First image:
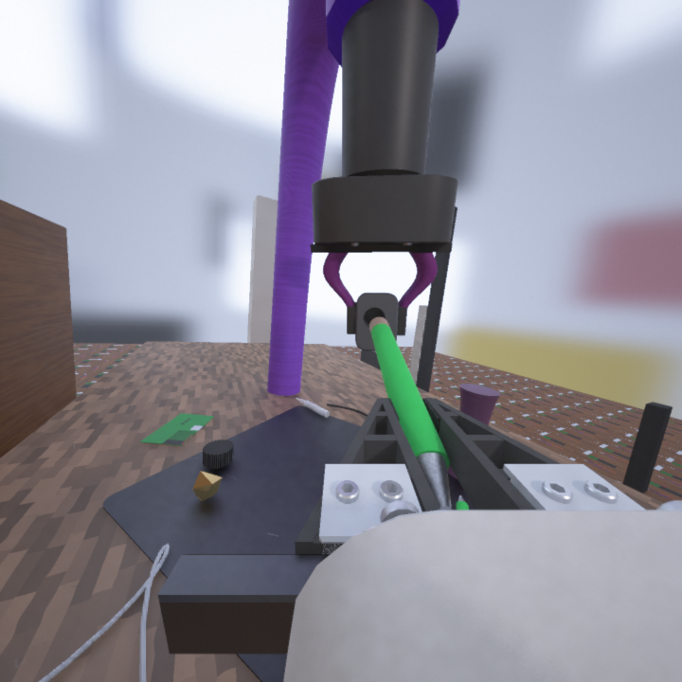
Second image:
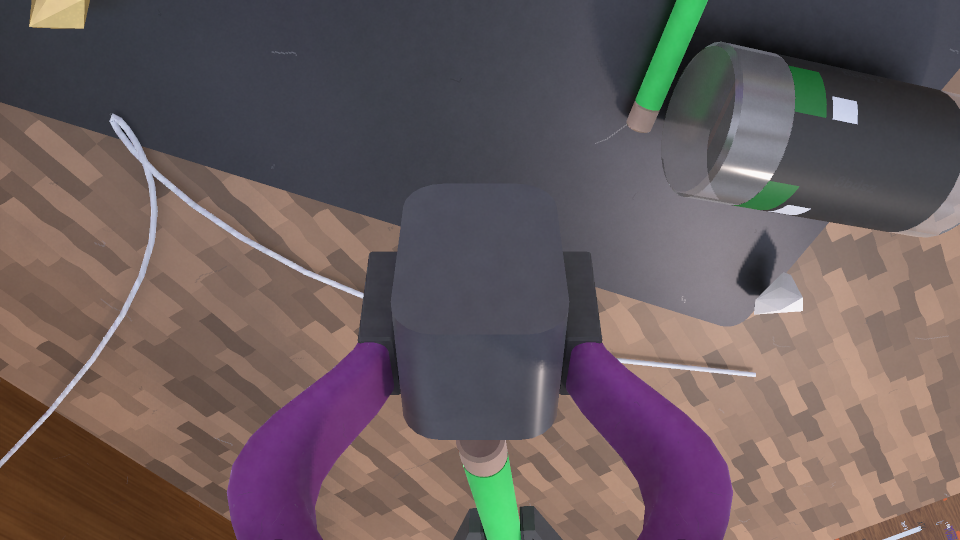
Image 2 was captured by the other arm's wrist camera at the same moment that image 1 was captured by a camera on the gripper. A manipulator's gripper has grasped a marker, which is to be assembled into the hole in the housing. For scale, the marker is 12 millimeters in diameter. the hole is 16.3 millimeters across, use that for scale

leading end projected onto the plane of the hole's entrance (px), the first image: [376, 320]
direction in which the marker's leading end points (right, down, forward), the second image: [-0.09, -0.56, -0.82]
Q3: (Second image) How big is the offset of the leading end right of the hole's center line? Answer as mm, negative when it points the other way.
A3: +1.8
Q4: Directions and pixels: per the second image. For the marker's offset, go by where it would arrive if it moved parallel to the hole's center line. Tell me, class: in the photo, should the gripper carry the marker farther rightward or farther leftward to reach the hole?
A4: It should carry it farther leftward.
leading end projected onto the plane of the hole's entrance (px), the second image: [480, 364]
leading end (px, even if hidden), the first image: [378, 325]
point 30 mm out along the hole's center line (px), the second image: [472, 451]
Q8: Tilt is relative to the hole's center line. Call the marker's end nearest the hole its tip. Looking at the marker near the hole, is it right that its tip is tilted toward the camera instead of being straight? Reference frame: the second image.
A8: Yes
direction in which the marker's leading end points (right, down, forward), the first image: [0.00, -0.44, 0.90]
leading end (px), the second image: [480, 437]
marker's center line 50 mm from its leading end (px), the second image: [495, 500]
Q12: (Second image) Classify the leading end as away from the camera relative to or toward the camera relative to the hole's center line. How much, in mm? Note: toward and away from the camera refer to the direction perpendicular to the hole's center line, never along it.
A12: away, 1.5 mm
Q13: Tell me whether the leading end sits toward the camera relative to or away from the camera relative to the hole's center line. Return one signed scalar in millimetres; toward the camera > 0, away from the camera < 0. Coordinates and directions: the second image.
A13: -1.5
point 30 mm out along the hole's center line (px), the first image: [376, 323]
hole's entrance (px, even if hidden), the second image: [471, 369]
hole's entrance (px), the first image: [374, 318]
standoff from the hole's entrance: 26.2 mm
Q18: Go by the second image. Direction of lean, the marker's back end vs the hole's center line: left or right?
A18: right
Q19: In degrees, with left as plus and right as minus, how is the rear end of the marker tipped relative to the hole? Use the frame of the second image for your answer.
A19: -5°
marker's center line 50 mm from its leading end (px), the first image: [392, 365]
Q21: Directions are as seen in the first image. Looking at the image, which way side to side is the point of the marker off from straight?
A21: Left
